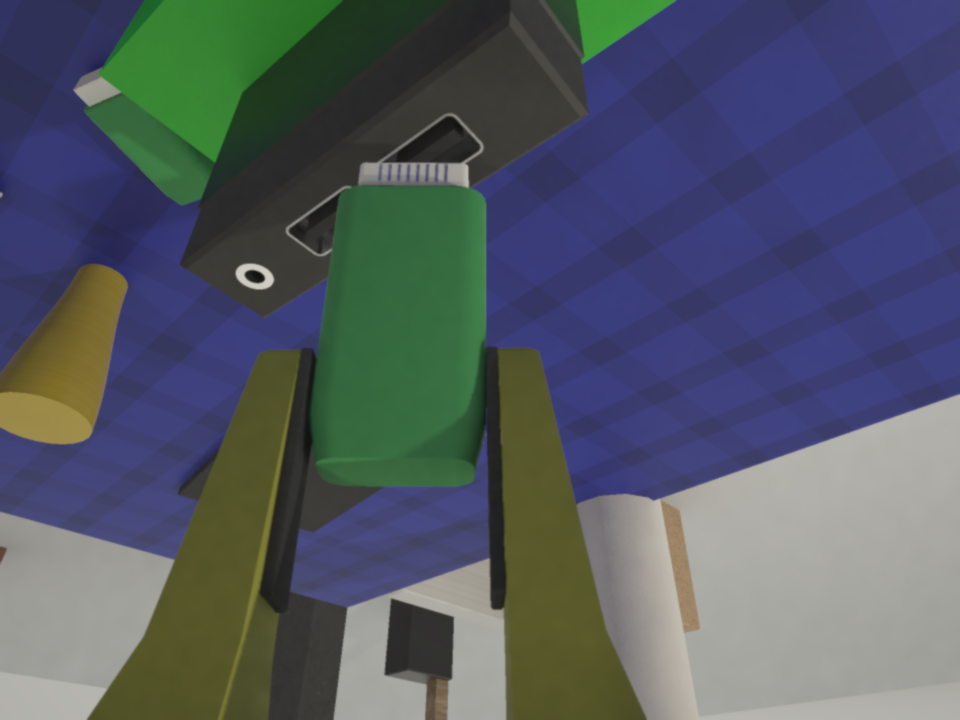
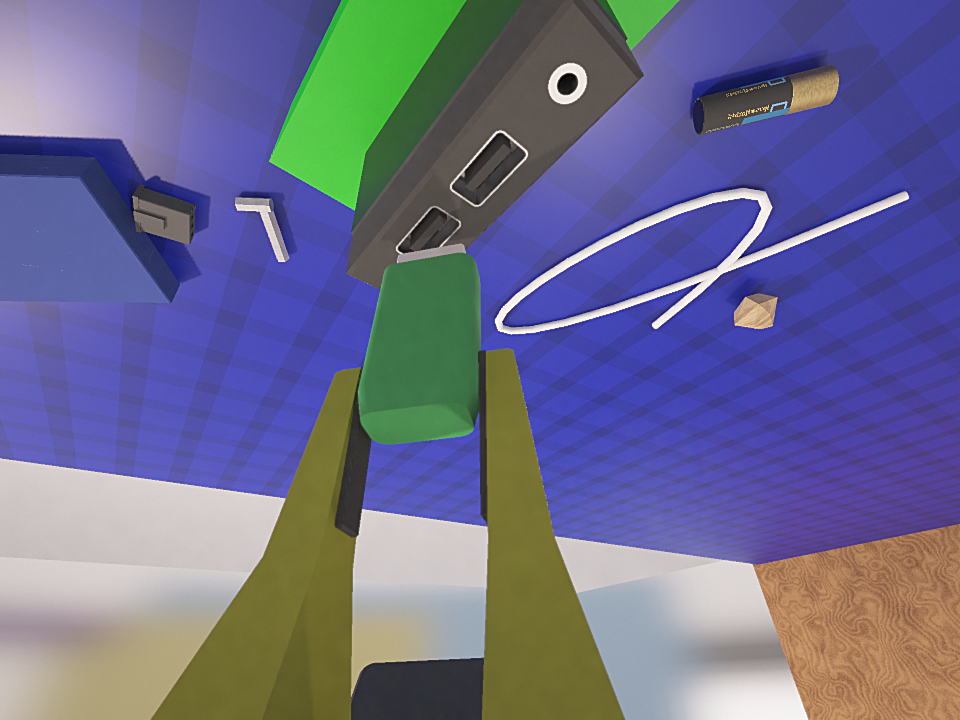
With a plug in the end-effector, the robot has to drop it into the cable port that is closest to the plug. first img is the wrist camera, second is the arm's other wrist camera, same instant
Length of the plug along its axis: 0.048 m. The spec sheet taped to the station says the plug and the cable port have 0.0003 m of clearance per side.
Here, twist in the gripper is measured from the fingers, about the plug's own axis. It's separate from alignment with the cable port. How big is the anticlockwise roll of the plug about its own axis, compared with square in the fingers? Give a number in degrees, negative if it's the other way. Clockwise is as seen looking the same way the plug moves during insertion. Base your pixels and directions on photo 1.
0

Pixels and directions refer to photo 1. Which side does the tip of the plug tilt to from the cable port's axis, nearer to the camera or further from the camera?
nearer

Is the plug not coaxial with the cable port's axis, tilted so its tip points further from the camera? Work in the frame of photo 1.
no

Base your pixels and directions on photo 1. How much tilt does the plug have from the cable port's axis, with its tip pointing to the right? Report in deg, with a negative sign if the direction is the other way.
-2

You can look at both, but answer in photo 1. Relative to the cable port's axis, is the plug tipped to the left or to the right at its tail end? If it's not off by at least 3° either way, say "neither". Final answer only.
neither

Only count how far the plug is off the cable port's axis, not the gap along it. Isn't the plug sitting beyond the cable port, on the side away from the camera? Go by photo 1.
No

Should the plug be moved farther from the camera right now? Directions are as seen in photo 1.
Yes

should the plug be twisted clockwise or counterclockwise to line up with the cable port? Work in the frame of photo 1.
counterclockwise

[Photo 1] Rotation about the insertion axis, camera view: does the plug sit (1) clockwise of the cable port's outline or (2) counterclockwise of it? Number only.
1
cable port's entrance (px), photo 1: [427, 158]
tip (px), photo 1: [415, 179]
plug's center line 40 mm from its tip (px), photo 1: [400, 412]
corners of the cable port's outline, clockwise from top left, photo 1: [373, 167], [450, 112], [483, 148], [407, 198]
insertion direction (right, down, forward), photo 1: [0.01, -0.80, 0.60]
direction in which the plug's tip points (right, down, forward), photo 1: [0.00, -0.87, 0.49]
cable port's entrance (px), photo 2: [427, 236]
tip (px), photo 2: [434, 261]
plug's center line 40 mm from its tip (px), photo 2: [421, 388]
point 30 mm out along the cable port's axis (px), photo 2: [424, 329]
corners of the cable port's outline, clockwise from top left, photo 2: [433, 205], [461, 223], [422, 264], [395, 249]
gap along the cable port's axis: 7.6 mm
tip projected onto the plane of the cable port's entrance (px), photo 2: [434, 240]
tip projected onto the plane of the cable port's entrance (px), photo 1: [419, 149]

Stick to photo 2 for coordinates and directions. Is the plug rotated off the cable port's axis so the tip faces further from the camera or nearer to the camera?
further

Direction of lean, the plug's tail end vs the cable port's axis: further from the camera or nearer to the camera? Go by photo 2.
nearer
